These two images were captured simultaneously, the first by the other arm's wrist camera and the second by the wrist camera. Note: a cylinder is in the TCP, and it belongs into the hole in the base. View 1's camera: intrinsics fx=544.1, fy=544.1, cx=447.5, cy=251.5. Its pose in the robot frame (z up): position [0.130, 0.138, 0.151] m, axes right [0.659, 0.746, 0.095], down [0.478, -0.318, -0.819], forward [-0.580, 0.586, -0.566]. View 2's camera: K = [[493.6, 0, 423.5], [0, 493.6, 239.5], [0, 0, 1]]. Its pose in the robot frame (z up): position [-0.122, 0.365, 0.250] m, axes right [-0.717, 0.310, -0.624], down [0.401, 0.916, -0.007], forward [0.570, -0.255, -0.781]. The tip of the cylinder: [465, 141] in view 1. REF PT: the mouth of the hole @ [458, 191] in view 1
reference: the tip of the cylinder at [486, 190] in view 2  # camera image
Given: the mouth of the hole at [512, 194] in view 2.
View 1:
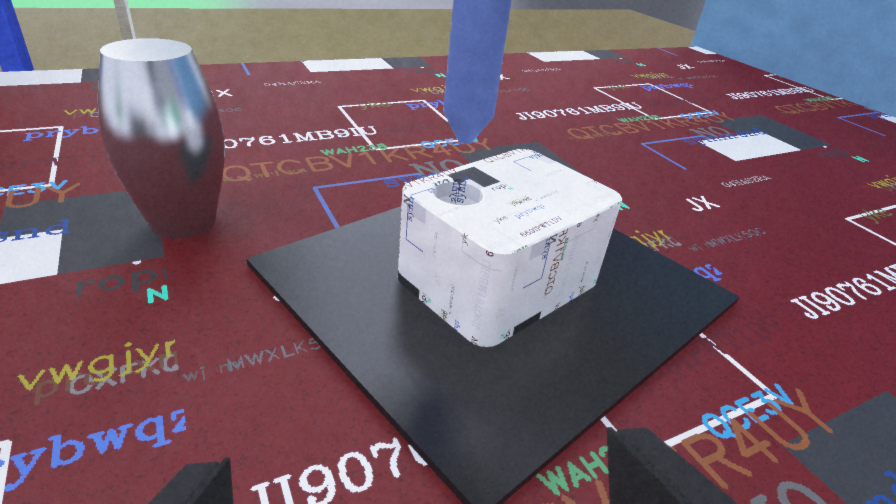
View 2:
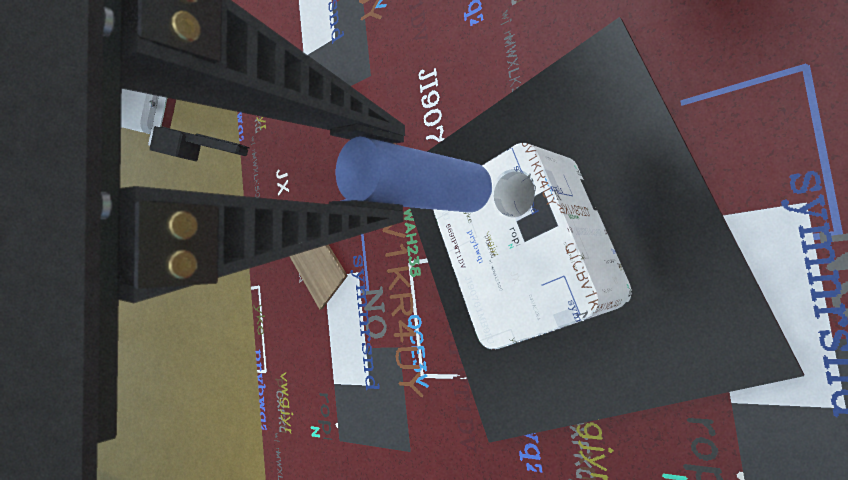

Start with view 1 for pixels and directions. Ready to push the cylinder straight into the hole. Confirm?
Yes. It's lined up and straight, so slide it straight in.
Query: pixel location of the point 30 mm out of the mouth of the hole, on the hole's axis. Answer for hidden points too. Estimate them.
[466, 128]
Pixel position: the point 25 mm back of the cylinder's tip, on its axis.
[472, 83]
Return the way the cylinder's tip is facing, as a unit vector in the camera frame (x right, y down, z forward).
[-0.10, 0.82, 0.57]
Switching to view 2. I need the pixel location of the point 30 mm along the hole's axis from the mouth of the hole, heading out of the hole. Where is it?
[479, 188]
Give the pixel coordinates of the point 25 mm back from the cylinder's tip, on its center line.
[454, 185]
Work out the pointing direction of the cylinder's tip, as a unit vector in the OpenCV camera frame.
[0.63, 0.01, 0.78]
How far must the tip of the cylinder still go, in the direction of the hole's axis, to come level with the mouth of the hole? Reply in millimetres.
24.4 mm
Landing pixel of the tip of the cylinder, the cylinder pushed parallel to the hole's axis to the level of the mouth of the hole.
[512, 194]
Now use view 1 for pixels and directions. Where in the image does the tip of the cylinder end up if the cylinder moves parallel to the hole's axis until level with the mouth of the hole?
[459, 191]
